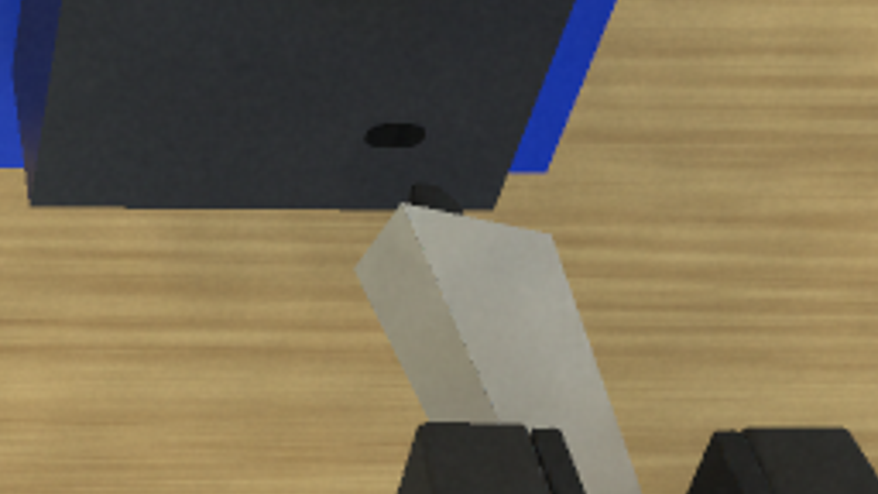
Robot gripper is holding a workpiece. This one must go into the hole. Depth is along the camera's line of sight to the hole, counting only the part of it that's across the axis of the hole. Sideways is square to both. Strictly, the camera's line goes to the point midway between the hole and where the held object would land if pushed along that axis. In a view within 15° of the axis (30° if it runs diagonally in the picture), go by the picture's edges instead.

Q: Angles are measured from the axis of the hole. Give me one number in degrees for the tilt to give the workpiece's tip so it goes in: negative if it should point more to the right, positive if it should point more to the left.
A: -3°
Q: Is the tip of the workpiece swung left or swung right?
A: It's swung left.
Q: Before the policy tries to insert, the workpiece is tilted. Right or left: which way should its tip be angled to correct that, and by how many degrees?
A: Right, 3 degrees
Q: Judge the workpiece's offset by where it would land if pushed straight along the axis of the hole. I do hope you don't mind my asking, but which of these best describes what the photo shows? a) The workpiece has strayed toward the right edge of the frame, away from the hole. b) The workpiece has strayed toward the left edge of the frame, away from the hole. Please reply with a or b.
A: a
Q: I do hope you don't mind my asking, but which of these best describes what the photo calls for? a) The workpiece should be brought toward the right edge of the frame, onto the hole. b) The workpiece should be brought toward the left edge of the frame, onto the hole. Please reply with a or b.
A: b
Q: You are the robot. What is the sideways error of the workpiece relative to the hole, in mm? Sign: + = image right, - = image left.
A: +1.0 mm
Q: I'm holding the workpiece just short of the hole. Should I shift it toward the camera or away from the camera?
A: I should shift it away from the camera.
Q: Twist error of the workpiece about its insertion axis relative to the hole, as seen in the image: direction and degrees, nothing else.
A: clockwise 17°
